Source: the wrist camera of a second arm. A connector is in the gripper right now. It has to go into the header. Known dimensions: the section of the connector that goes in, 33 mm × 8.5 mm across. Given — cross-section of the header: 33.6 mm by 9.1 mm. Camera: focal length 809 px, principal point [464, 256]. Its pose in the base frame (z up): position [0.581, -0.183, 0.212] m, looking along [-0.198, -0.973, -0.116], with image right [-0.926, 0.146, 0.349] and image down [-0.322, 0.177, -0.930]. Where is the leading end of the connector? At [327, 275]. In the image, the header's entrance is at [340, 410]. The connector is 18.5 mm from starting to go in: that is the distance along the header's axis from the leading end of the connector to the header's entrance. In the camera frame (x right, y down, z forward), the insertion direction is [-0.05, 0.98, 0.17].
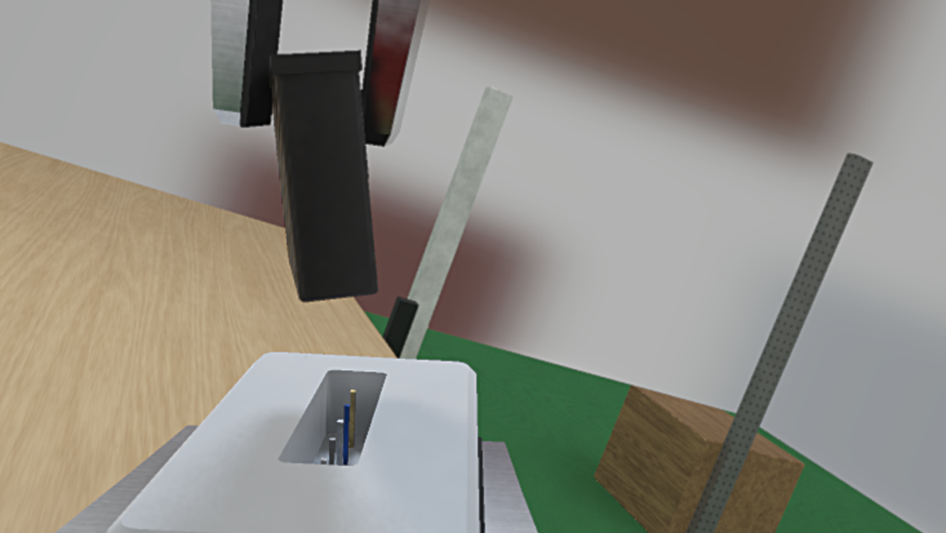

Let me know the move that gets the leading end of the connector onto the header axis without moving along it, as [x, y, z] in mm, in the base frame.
[-2.0, -1.7, 0.6]
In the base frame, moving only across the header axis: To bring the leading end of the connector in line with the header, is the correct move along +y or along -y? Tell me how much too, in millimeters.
-y, 1.7 mm
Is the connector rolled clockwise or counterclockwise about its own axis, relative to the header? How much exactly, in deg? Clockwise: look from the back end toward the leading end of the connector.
counterclockwise, 15°
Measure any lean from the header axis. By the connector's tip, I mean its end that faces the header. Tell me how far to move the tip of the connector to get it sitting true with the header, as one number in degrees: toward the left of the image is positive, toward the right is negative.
7°
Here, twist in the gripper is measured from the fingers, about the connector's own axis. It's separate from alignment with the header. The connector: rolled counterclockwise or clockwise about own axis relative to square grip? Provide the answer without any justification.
counterclockwise
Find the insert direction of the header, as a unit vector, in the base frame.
[-0.30, 0.00, -0.95]
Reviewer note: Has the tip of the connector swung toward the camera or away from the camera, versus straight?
The tip has swung 2° toward the camera.
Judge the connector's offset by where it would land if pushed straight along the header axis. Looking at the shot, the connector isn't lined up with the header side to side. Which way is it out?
Left
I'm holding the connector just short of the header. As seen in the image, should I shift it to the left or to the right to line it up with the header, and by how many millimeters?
To the right, 2.1 mm
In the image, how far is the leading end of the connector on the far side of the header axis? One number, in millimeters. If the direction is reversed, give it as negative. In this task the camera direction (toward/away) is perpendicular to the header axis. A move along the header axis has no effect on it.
-1.7
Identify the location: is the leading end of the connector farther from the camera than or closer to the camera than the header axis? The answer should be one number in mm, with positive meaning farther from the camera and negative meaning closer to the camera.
-1.7
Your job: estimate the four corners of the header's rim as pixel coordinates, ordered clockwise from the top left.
[328, 369], [387, 372], [357, 466], [276, 462]
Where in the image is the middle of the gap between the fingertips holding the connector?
[310, 133]
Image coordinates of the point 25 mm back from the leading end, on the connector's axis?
[306, 72]
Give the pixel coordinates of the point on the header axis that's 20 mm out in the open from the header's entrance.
[345, 261]
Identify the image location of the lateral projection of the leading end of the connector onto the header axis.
[344, 272]
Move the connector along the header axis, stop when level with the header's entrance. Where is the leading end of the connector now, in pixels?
[323, 415]
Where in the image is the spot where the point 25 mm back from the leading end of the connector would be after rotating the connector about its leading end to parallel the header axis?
[332, 71]
